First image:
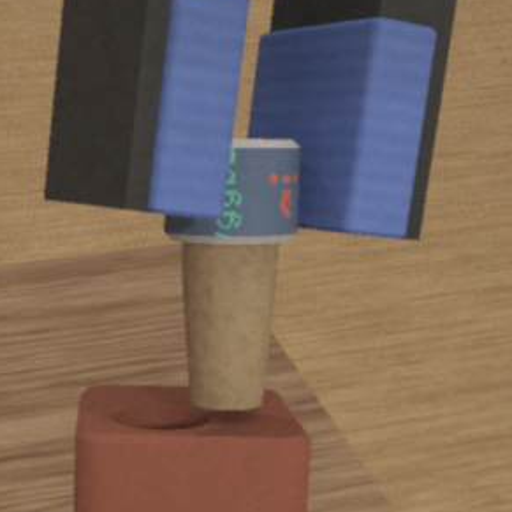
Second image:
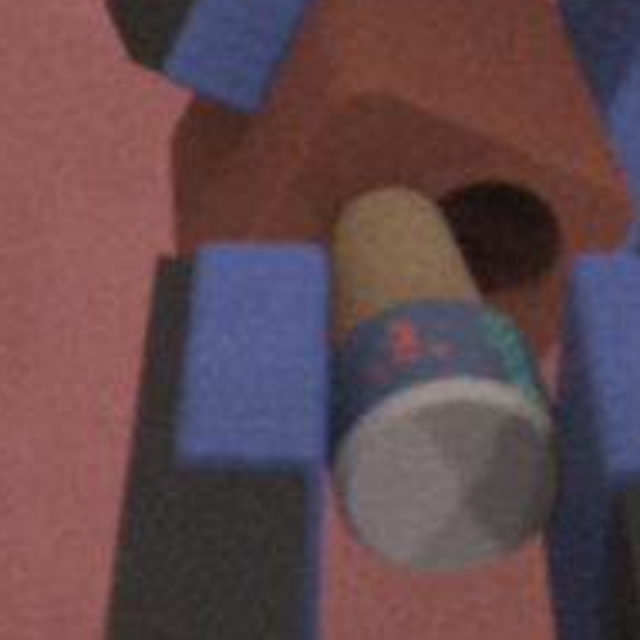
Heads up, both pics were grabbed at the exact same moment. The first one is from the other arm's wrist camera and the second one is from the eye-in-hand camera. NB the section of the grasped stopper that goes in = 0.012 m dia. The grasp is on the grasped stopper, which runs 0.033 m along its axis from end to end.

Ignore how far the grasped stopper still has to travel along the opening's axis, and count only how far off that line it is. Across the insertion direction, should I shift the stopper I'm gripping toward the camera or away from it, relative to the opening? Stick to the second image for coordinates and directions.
I should shift it away from the camera.
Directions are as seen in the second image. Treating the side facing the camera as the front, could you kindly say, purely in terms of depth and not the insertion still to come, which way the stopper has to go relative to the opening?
Toward the back
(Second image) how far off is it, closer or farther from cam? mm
closer, 4.4 mm
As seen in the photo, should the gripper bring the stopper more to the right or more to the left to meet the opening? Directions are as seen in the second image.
It should bring it more to the right.
